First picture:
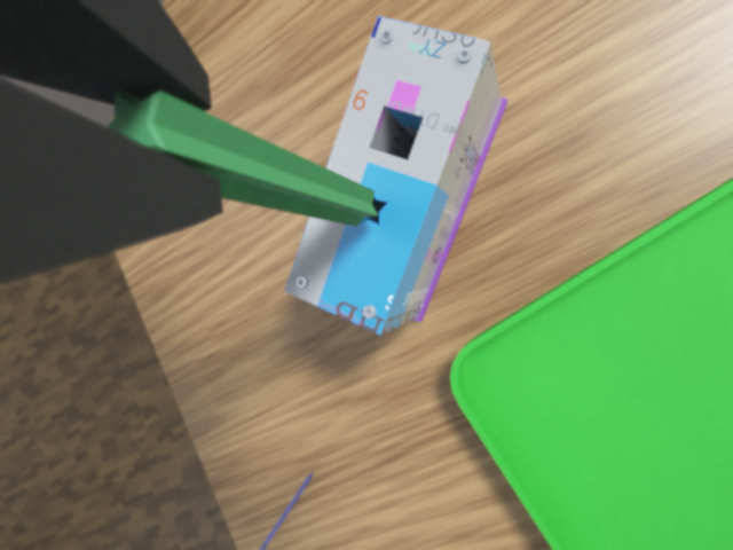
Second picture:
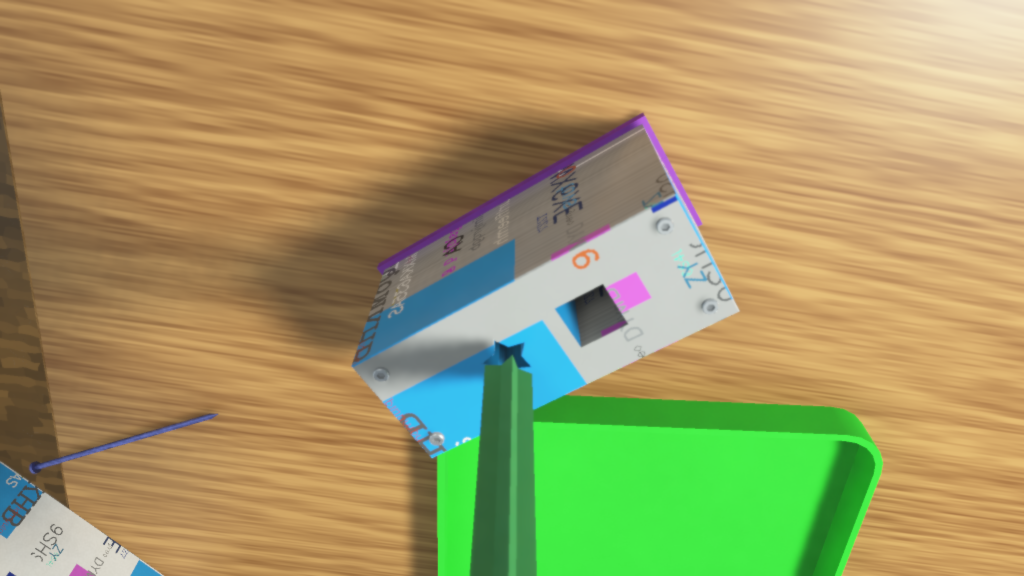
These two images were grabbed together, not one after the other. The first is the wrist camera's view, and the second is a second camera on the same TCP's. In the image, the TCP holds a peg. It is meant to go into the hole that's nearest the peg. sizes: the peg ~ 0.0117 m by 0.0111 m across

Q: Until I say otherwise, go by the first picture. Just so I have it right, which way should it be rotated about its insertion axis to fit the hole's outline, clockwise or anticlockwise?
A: Clockwise
